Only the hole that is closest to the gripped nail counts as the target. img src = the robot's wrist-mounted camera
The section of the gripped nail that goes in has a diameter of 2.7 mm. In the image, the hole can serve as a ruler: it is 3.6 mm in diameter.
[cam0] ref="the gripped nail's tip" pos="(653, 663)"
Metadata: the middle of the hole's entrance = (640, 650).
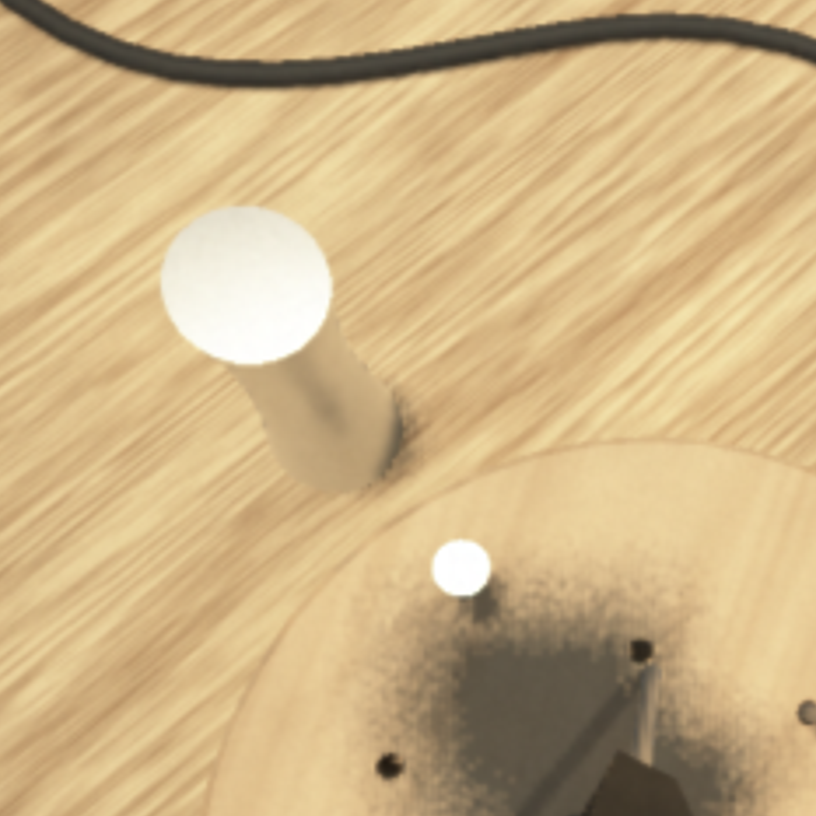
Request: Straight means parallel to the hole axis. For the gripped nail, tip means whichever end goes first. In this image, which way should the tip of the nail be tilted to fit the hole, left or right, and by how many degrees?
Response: Left, 9 degrees
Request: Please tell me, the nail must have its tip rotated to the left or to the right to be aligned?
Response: To the left.
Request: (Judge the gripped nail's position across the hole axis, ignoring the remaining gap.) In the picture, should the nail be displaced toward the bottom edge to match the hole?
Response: No
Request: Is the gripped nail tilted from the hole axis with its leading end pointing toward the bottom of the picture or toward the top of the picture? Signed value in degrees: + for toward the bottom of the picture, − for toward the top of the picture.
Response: -18
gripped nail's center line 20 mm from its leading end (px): (647, 713)
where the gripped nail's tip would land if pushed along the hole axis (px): (651, 663)
